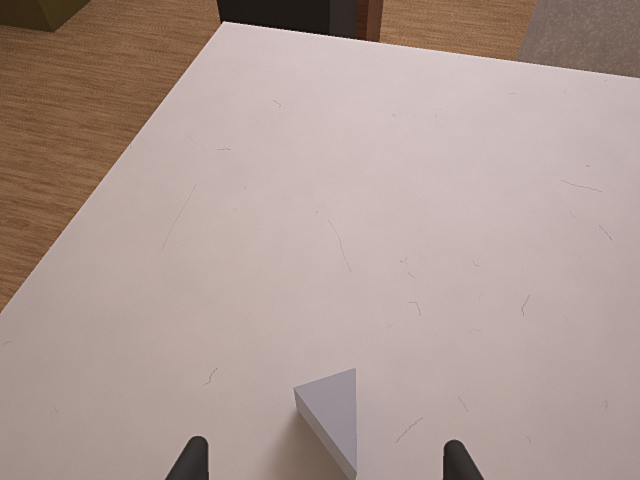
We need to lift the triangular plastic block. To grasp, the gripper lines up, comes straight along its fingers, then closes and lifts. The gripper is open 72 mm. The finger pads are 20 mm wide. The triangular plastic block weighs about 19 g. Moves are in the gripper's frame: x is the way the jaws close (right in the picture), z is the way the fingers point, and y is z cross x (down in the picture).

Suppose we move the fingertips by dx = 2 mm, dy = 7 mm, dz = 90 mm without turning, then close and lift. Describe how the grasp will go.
It's held firmly, and lifts cleanly.

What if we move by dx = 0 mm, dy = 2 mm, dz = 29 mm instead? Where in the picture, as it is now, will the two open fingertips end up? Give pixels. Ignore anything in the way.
(229, 427) and (422, 430)

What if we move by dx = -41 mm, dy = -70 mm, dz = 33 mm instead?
(121, 235) and (313, 236)
